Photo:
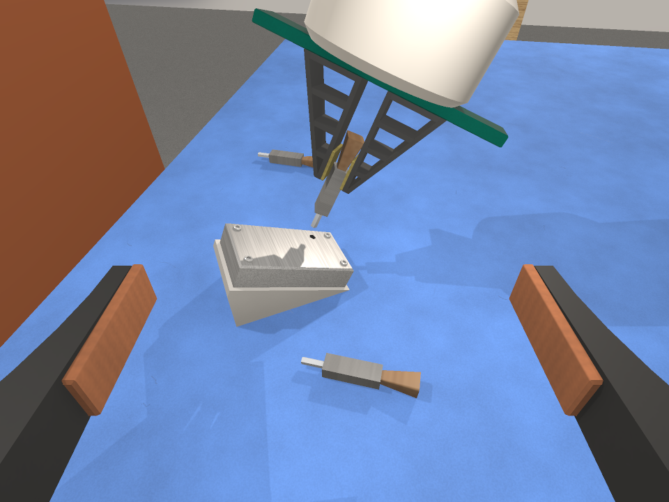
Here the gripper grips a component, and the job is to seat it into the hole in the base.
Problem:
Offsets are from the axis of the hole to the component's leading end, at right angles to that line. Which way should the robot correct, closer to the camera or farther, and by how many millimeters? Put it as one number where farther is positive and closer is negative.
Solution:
+5.4 mm
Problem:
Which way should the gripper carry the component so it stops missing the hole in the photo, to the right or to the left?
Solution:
It should carry it to the right.
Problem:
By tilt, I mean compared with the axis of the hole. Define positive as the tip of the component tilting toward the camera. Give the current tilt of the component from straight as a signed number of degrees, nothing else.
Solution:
-2
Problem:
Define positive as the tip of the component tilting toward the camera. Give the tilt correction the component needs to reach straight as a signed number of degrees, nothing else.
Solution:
2
